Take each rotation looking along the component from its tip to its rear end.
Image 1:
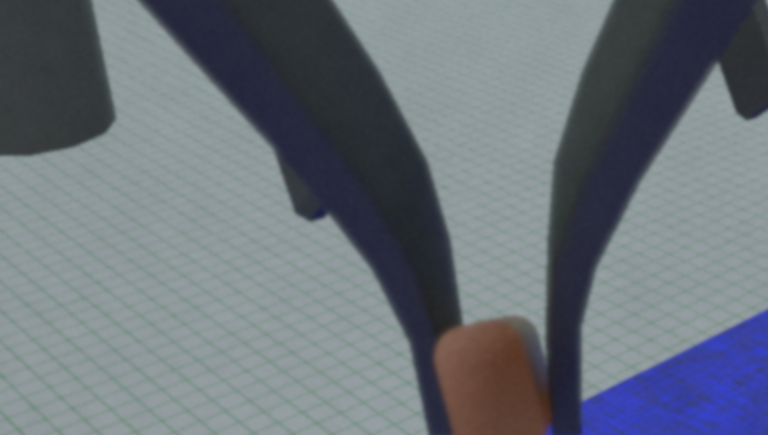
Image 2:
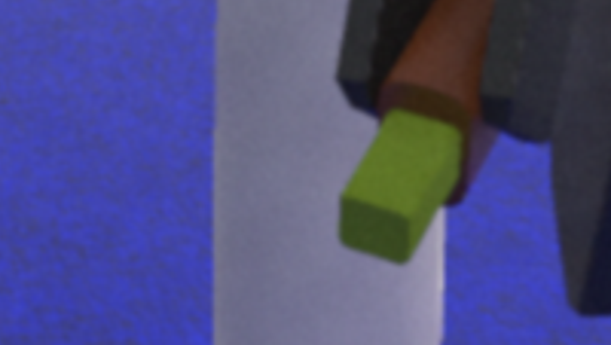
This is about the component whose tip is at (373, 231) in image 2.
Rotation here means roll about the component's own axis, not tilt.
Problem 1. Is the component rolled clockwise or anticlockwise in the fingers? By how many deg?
14° clockwise
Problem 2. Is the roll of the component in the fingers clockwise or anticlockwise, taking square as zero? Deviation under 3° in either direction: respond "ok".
clockwise
